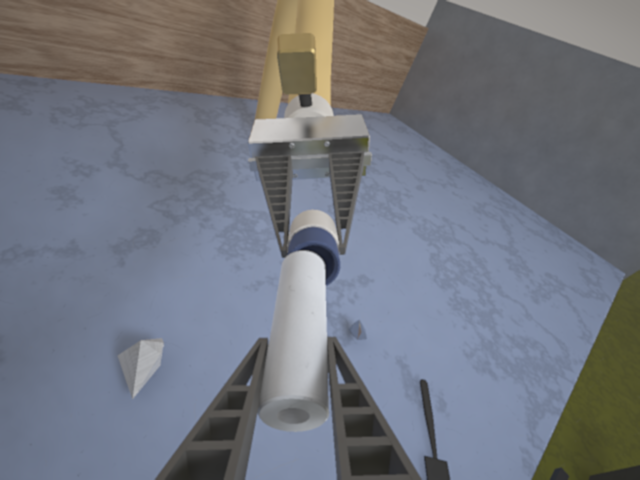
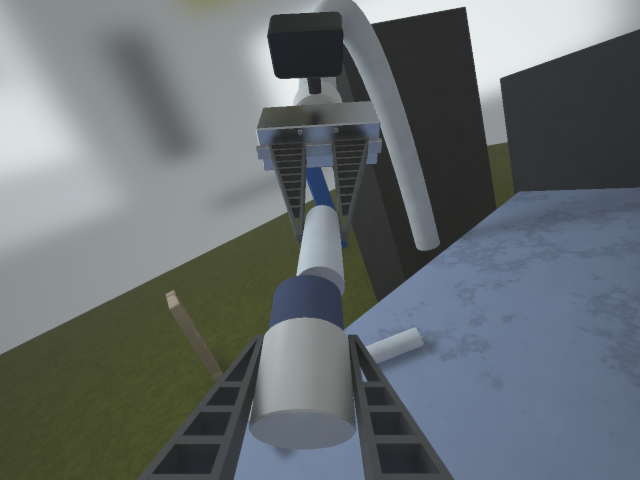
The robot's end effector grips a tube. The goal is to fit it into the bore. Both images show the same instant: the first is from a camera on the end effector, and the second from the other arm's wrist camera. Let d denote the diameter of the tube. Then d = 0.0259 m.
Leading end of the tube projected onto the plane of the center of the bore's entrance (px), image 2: (319, 295)
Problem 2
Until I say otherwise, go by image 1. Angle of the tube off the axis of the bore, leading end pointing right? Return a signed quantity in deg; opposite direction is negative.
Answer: +1
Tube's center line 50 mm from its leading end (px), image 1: (298, 338)
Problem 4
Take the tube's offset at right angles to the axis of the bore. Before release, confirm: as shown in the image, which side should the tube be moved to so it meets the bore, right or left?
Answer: Right
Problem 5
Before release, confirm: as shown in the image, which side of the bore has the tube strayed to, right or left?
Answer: Left
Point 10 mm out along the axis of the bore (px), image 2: (308, 283)
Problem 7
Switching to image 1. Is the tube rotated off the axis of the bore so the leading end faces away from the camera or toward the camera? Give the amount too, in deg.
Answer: Toward, 11°
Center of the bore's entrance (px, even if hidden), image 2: (307, 297)
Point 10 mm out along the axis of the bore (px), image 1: (313, 274)
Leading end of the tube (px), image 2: (319, 287)
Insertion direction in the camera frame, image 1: [-0.03, -0.39, 0.92]
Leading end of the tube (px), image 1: (303, 268)
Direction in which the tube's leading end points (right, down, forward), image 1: [-0.01, -0.56, 0.83]
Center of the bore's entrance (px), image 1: (313, 266)
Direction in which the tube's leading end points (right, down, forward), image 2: [-0.02, 0.47, -0.88]
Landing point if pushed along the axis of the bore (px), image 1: (303, 264)
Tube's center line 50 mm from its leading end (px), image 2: (321, 241)
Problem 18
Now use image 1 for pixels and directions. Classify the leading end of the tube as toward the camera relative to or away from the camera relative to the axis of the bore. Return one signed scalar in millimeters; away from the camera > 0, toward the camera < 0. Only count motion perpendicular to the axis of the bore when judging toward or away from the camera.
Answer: -1
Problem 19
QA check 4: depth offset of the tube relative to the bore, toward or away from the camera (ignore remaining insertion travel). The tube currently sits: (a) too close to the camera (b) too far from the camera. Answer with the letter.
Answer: a
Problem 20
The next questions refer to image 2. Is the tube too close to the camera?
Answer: Yes.
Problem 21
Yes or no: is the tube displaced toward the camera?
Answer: Yes
